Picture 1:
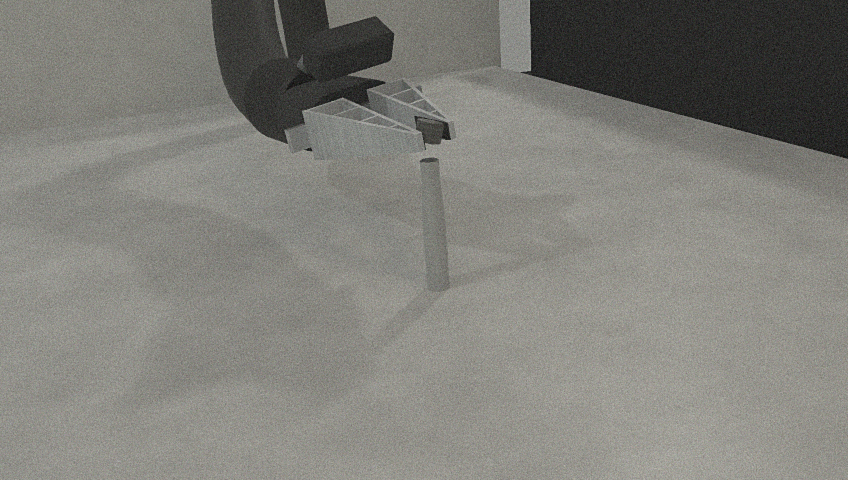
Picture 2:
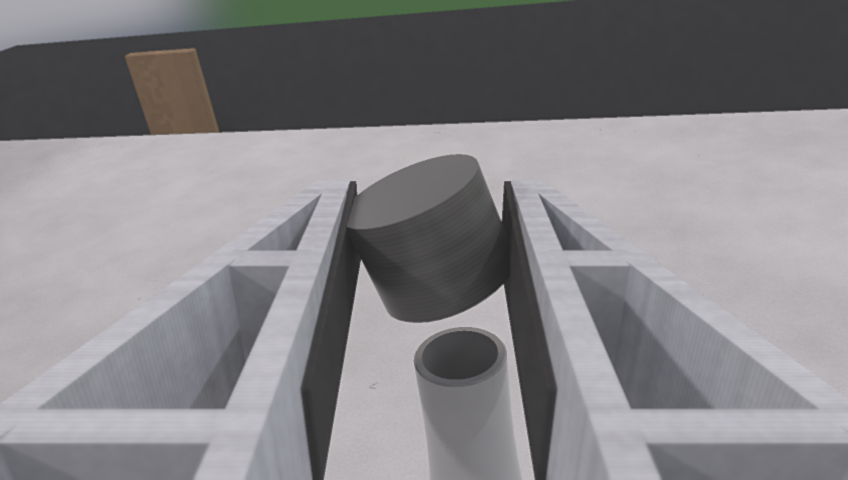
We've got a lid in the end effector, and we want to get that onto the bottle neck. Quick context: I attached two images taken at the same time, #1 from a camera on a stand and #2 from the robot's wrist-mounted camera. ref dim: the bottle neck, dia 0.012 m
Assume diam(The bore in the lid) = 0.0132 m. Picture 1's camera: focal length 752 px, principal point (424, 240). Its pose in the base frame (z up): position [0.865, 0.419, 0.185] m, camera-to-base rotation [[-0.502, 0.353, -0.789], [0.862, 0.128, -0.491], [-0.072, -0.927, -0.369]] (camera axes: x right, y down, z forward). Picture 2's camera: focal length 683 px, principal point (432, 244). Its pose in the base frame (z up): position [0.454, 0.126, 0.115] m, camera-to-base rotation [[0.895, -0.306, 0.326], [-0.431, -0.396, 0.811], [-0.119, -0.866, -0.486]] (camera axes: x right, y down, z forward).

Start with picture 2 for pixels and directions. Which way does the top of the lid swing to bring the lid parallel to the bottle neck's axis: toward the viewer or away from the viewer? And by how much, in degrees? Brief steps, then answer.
If it were straight, the lid would be seen about 58° from end-on
It's seen about 63° from end-on
Its top leans 63 - 58 = 5° away from the viewer, so its bottom points toward the viewer
Answer: toward, 5°
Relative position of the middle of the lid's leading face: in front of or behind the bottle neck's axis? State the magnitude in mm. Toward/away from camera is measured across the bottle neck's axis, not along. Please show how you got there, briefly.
Picture 2: bottom at (449, 281), bottle neck at (459, 354)
Picture 1: bottom at (427, 141), bottle neck at (429, 160)
Let g be the gap along the axis, d the offset away from picture 2's camera, and s the offset to the right in picture 2
s ≈ -0.1 mm
In picture 2 it looks 8.6 mm out along the axis: 0.78 g + 0.62 d = 8.6
In picture 1 it looks 11.3 mm out along the axis: 0.96 g - 0.22 d - 0.16 s = 11.3
Solving: g = 11.6 mm, d = -0.7 mm
Answer: in front, 0.7 mm
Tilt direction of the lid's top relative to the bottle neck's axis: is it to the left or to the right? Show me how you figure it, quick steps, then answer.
Bottom at (449, 281)
10 mm back along its center line: (417, 208)
If it were straight, that would be at (440, 205)
The difference has a component of 22.9 px to the left
At about 8.94 px/mm, that's 22.9 / 8.94 = 2.6 mm
Its top leans asin(2.6 / 10) = 15° that way, so its bottom points to the right
Answer: left
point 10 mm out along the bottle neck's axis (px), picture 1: (428, 144)
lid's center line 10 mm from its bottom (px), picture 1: (430, 125)
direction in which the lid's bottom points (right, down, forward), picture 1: [-0.18, 0.95, 0.27]
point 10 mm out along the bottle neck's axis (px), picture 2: (451, 288)
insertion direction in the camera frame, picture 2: [0.12, 0.87, 0.49]
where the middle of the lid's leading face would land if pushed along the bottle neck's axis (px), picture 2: (459, 357)
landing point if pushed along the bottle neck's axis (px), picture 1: (428, 159)
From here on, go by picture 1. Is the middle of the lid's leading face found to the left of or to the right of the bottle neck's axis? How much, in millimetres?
left, 0.3 mm
